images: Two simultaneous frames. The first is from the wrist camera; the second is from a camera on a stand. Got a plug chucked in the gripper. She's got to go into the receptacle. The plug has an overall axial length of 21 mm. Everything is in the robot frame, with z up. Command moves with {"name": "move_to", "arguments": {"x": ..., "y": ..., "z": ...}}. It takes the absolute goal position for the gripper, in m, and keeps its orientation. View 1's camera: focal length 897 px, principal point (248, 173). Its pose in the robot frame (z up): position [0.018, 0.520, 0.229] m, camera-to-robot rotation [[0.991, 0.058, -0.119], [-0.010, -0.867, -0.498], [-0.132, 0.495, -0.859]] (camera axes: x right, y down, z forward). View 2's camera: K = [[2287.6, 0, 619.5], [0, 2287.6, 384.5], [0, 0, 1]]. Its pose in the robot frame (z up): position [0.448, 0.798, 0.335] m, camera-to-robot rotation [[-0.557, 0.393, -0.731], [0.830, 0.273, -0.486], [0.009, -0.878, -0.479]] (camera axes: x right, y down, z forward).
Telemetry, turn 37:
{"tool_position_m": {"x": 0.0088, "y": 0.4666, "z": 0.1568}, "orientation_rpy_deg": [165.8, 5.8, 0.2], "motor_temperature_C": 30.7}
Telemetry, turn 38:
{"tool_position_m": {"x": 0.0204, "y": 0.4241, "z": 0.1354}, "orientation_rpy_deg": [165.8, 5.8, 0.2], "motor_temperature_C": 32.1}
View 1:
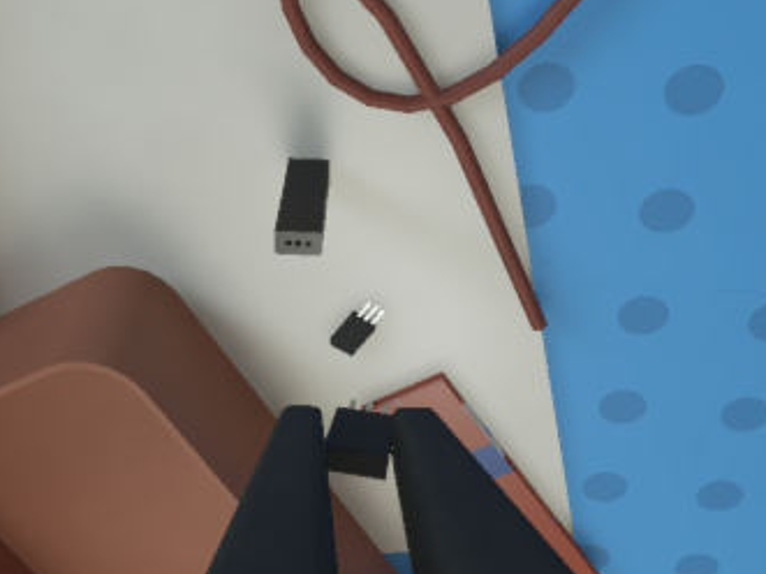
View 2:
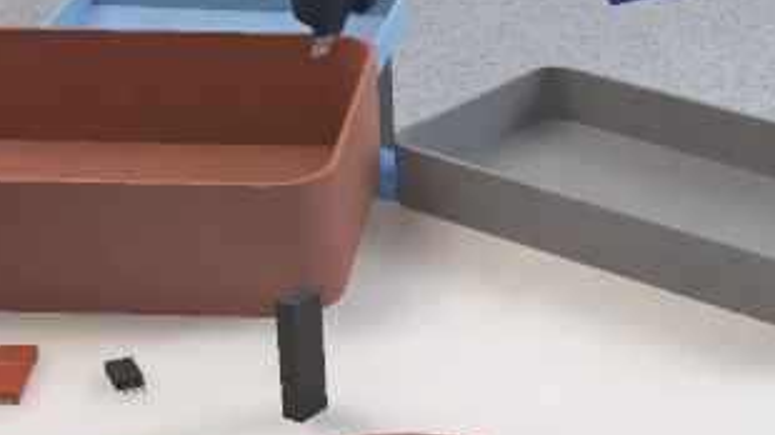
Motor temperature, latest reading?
32.1 C

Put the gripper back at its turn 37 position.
{"name": "move_to", "arguments": {"x": 0.0088, "y": 0.4666, "z": 0.1568}}
